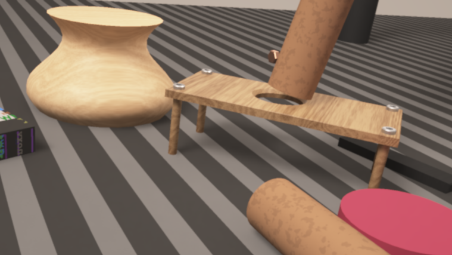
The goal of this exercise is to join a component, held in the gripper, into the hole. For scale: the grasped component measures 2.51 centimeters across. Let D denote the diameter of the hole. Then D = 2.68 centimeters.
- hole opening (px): [279, 96]
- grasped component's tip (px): [289, 90]
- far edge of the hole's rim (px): [280, 90]
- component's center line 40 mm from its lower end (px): [319, 18]
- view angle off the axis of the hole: 75 degrees
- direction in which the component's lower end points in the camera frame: [-0.31, 0.88, 0.36]
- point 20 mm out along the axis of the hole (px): [285, 60]
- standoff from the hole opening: 4.7 mm
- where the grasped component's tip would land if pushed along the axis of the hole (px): [288, 99]
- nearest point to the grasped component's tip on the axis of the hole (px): [280, 88]
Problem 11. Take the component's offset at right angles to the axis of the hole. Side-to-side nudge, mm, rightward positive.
-4.9 mm
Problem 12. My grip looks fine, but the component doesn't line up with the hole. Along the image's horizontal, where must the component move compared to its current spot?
To the left of it.
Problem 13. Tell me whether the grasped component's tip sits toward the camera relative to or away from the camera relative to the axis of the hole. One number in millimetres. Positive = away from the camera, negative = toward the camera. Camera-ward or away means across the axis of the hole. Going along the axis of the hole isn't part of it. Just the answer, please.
-2.6
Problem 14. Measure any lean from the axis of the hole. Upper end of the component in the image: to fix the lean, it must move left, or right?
left
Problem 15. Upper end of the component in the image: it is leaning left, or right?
right
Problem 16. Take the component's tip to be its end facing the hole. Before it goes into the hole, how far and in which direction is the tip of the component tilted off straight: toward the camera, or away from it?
4° toward the camera
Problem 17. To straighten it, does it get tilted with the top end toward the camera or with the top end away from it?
Top toward
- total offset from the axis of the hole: 5.6 mm
